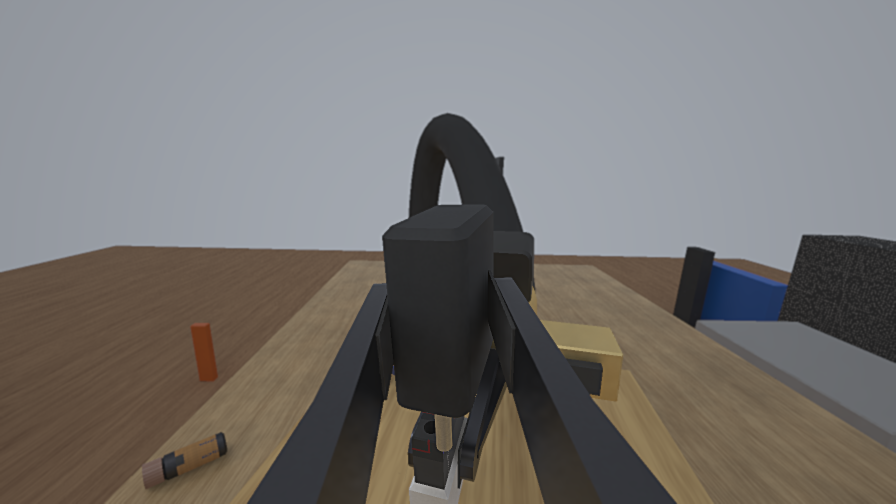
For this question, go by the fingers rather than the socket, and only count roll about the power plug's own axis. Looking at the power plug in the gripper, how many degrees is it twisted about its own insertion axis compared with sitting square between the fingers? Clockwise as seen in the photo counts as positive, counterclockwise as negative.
19°

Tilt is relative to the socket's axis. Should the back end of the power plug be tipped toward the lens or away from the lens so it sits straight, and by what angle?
Toward the lens, 3°

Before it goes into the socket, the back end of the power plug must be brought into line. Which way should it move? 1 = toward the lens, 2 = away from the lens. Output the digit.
1

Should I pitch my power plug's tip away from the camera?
Yes.

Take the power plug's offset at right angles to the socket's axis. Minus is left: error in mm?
4 mm

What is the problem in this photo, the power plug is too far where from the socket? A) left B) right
B

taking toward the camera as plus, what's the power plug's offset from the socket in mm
+10 mm

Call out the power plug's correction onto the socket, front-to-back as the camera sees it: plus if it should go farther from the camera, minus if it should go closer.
+10 mm
